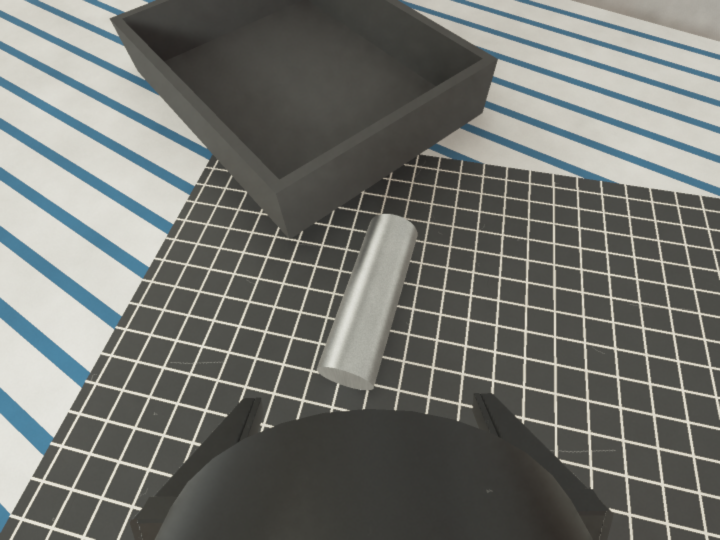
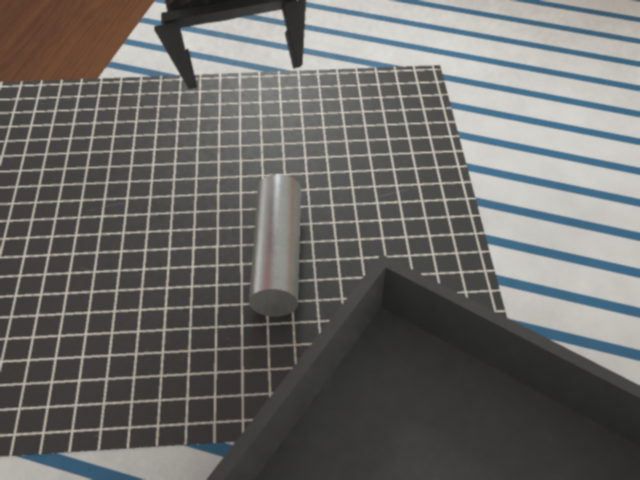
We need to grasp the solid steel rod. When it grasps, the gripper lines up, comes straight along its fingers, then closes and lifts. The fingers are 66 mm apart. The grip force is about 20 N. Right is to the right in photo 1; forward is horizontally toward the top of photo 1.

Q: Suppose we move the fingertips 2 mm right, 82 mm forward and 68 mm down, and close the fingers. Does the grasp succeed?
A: No.

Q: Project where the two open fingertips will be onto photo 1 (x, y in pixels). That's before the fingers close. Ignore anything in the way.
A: (311, 281) and (428, 278)

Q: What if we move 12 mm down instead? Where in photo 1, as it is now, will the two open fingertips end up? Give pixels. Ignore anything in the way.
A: (270, 411) and (464, 407)

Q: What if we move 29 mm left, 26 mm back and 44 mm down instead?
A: (205, 500) and (379, 497)
